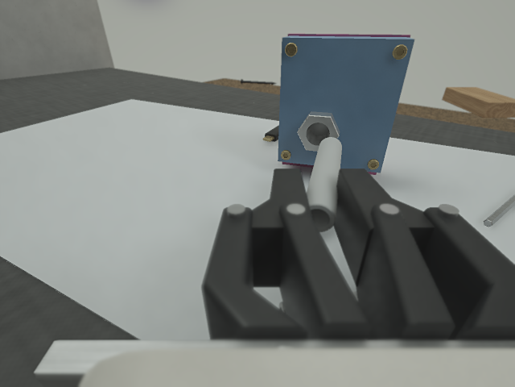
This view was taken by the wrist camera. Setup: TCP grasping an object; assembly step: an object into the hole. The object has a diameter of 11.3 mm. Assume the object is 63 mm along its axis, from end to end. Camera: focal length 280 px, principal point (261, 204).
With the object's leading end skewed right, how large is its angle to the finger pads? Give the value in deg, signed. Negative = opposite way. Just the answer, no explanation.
15

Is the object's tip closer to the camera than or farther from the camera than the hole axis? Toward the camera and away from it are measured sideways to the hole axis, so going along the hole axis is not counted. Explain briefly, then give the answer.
Leading end at (330, 148), hole at (317, 134)
Gap along the axis ≈ 24.3 mm
Pushed straight in, it lands at (333, 132)
Its miss has a component of 5.0 px closer to the camera
Scale that way ≈ 1.71 px/mm
Offset = 5.0 / 1.71 = 2.9 mm
Answer: Closer

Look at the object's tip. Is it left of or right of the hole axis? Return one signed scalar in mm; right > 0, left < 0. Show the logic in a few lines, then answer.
Leading end at (330, 148), hole at (317, 134)
Gap along the axis ≈ 24.3 mm
Pushed straight in, it lands at (333, 132)
Its miss has a component of 14.6 px right
Scale that way ≈ 1.75 px/mm
Offset = 14.6 / 1.75 = 8.3 mm
Answer: 8.3

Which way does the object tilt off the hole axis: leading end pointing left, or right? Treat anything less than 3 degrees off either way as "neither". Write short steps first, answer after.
Leading end at (330, 148)
50 mm back along its center line: (321, 198)
If it were straight, that would be at (320, 198)
The difference has a component of 0.3 px right
At about 2.84 px/mm, that's 0.3 / 2.84 = 0.1 mm
Its back end leans asin(0.1 / 50) = 0° that way
Answer: neither

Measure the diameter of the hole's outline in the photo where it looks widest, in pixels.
24

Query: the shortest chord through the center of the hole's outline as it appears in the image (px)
23

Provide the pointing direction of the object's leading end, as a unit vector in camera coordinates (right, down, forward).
[0.27, -0.53, 0.81]

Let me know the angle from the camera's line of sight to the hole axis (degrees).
19

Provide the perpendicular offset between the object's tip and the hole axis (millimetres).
8.8
